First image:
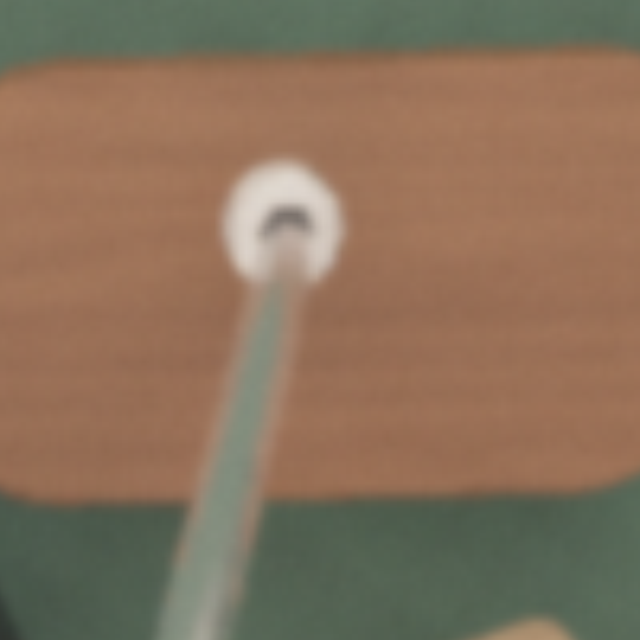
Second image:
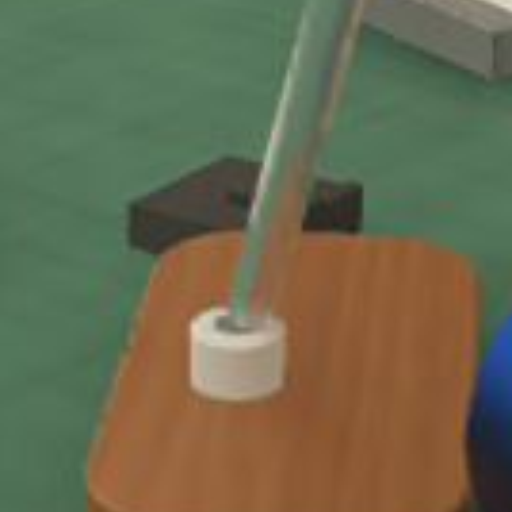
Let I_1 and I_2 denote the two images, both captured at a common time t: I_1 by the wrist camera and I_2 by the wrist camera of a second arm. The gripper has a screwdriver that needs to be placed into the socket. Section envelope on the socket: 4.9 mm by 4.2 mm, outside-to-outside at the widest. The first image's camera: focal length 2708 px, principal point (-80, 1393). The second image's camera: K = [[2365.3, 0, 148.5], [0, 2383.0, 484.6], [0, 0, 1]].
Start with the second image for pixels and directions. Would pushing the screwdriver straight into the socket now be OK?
Not yet. Tilt the screwdriver's back end 12° left and 13° away from the camera, pivoting on its tip. Twist it 18° counterclockwise, as seen from its back end. Move the screwdriver 1.1 mm left. Then push it straight in.
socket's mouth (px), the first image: (286, 234)
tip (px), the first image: (288, 251)
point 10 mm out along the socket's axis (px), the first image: (302, 259)
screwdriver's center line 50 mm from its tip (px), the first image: (204, 590)
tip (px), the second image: (249, 316)
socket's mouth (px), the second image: (237, 324)
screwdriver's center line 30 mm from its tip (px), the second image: (330, 20)
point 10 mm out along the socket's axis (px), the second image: (237, 217)
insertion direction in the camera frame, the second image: [0.01, 0.88, 0.48]
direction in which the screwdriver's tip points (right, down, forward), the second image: [-0.19, 0.73, 0.66]
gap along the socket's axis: 0.7 mm
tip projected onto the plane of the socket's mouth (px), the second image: (249, 324)
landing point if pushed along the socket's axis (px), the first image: (287, 249)
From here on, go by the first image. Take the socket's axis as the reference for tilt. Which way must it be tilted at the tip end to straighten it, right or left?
left
